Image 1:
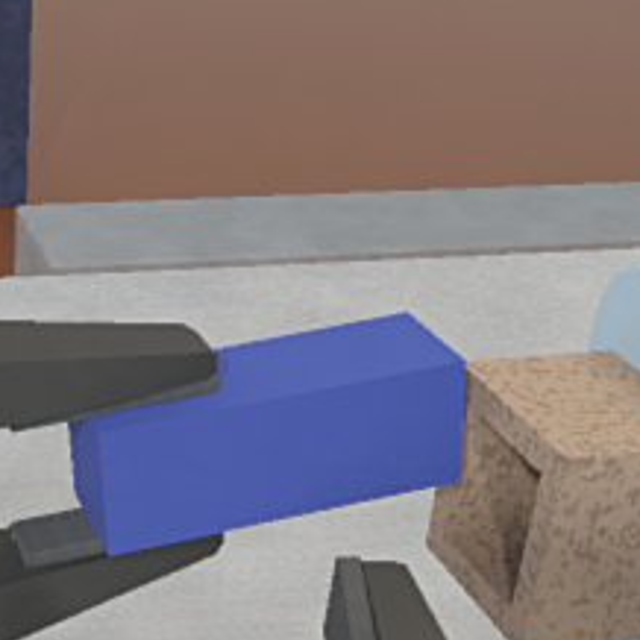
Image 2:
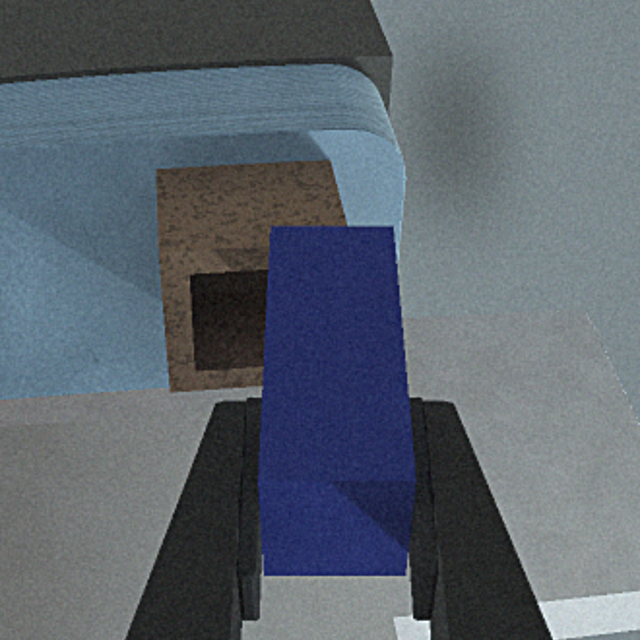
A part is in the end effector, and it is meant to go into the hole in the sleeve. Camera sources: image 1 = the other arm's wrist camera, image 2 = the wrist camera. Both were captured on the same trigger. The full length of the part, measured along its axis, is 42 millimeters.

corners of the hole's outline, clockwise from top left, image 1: [468, 404], [541, 474], [510, 609], [443, 533]
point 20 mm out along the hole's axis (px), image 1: [327, 521]
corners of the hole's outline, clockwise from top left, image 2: [189, 274], [321, 266], [317, 363], [195, 371]
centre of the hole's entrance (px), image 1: [489, 505]

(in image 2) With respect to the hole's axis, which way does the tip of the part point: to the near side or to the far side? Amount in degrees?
1.2° to the far side

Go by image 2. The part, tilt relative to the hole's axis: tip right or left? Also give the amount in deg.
7.2° right
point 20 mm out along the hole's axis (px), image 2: [270, 425]
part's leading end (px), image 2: [331, 273]

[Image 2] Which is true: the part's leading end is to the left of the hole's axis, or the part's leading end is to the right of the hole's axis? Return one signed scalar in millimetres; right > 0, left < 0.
+10.8

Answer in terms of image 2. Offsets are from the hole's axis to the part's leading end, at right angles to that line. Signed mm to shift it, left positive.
10.8 mm
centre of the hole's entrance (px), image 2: [256, 320]
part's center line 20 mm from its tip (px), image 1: [271, 428]
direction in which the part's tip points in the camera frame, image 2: [0.00, -0.73, 0.69]
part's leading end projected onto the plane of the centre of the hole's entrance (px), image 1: [463, 393]
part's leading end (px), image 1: [433, 395]
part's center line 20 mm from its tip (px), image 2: [333, 381]

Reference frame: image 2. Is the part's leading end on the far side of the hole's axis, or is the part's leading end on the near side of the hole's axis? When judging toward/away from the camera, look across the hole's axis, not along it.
near side

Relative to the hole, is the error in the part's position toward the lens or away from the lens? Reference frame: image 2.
Toward the lens
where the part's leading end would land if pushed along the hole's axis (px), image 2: [327, 256]
